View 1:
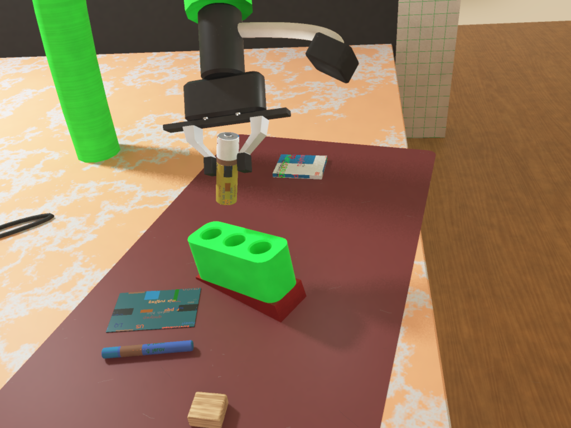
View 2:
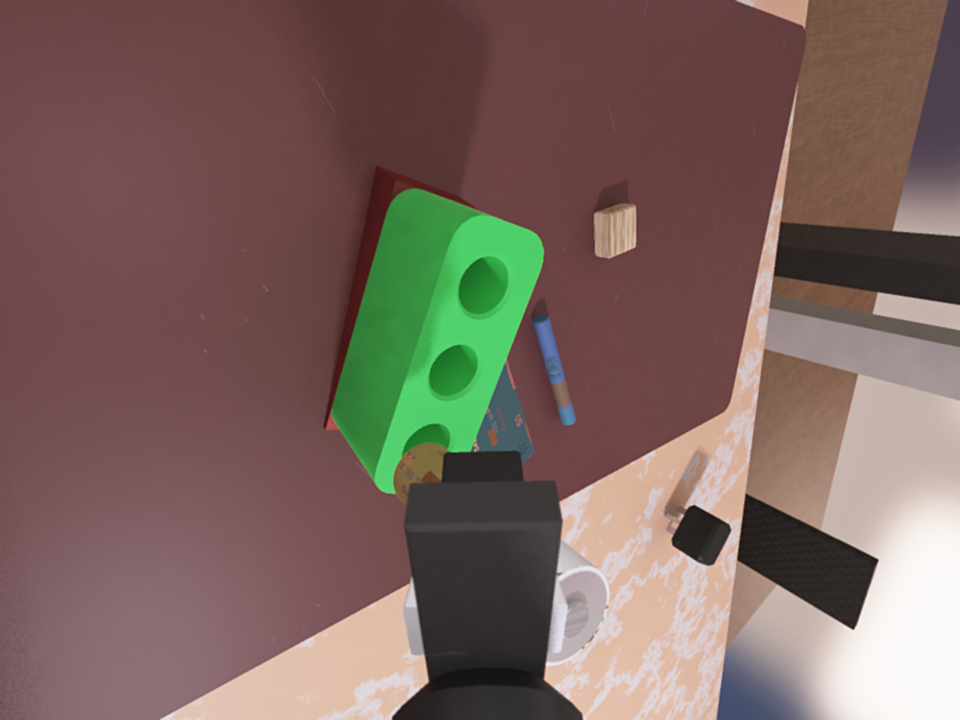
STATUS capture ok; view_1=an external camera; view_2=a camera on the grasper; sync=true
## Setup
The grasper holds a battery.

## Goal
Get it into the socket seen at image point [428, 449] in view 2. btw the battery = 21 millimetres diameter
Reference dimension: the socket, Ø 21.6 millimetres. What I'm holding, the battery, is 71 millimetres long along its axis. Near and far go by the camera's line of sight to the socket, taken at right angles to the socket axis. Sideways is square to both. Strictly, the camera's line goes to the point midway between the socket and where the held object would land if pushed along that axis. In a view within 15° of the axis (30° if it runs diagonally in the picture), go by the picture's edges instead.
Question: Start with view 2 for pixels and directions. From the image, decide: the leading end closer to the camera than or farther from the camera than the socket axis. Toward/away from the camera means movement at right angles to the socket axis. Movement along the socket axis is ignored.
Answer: closer

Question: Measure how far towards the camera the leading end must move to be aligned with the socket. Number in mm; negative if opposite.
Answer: -24

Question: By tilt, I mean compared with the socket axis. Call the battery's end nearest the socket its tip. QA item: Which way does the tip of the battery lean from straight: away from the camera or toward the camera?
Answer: The tip leans 15° away from the camera.

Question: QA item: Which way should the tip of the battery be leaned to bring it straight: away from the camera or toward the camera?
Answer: The tip should be leaned 15° toward the camera.

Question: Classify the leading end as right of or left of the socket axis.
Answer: left

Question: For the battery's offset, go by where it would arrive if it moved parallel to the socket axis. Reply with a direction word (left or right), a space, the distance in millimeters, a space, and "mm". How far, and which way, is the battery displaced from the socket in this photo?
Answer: left 7 mm
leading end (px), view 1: [226, 200]
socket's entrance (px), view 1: [211, 233]
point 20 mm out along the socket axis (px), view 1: [206, 216]
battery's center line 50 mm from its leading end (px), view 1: [227, 155]
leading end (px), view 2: [424, 474]
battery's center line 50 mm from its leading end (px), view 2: [513, 560]
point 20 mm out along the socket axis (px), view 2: [455, 480]
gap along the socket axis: 29 mm
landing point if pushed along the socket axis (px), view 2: [385, 426]
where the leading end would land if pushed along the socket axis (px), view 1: [233, 224]

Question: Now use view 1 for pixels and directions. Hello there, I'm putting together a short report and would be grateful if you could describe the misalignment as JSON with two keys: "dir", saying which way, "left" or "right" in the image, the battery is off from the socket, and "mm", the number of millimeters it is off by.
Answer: {"dir": "right", "mm": 24}

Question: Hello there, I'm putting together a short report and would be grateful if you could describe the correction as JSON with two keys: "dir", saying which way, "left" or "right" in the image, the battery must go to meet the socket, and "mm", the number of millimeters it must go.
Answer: {"dir": "left", "mm": 24}

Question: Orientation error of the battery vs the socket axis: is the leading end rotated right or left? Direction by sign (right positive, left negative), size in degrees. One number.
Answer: -15

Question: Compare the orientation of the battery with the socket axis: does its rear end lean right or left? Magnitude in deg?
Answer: right, 15°
